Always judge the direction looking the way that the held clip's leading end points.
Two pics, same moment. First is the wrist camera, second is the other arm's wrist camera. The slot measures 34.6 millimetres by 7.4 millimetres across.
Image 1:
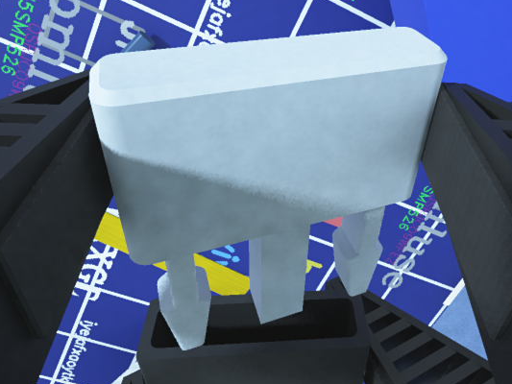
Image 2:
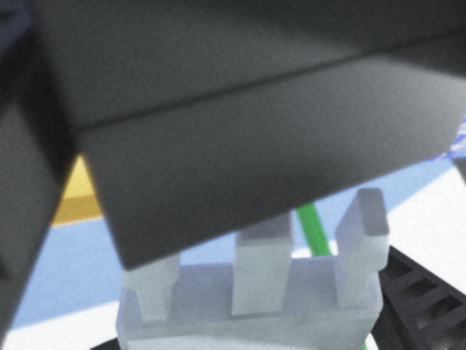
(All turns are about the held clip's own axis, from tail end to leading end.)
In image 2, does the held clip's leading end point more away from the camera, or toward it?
Toward
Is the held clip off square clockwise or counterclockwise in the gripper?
Counterclockwise
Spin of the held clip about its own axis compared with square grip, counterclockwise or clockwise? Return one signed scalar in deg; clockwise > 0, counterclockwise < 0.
-20
